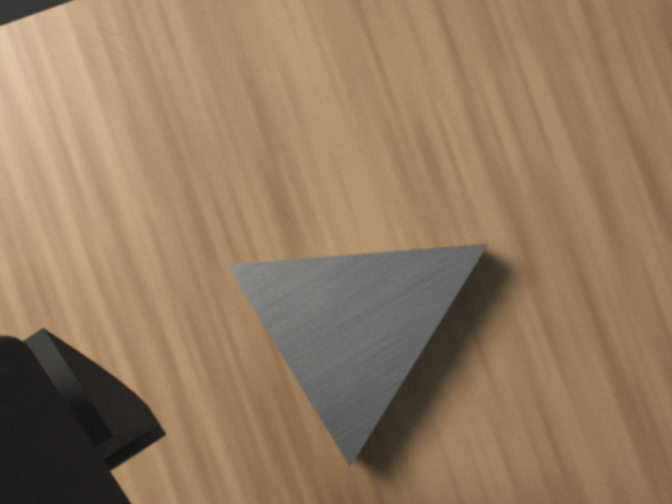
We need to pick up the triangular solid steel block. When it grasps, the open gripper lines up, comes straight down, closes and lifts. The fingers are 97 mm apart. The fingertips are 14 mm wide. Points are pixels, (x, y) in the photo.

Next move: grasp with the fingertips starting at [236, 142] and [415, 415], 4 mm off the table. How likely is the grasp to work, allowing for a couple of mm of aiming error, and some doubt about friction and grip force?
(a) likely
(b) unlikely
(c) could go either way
c
